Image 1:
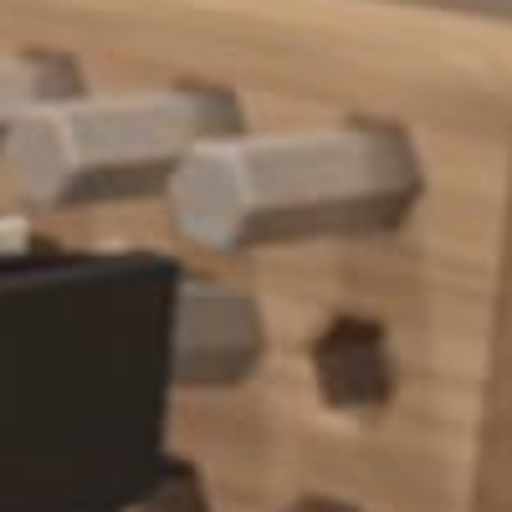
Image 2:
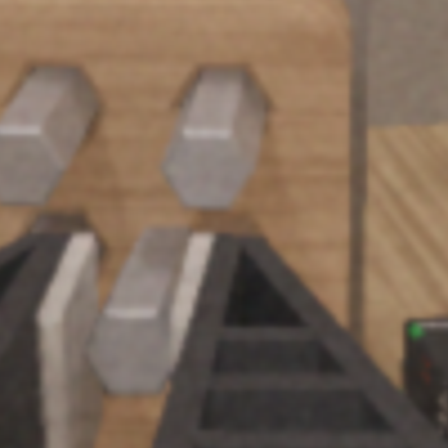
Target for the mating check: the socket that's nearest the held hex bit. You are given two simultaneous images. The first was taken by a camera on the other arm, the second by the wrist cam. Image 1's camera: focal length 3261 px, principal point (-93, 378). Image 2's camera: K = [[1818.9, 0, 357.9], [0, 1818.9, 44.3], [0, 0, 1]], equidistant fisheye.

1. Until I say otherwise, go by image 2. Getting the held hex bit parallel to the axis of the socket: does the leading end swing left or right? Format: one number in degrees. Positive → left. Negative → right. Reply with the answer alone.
1
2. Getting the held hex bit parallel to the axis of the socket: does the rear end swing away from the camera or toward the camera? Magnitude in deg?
Away, 6°
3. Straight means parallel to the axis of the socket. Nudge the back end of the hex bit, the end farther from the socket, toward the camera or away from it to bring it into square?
Away from it
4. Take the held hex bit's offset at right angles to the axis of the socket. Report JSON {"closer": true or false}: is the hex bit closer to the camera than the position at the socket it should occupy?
{"closer": true}
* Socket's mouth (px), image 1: (348, 369)
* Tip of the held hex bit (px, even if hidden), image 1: (230, 335)
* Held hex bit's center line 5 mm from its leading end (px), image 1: (190, 335)
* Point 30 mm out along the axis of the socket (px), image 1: (101, 418)
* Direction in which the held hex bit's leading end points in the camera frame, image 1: [0.68, -0.02, 0.73]
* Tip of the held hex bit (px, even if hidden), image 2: (169, 261)
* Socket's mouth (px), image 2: (224, 256)
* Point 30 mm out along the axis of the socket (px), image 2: (200, 375)
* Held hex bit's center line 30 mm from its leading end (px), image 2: (132, 353)
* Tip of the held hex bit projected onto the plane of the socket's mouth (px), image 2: (179, 228)
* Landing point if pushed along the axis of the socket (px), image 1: (305, 321)
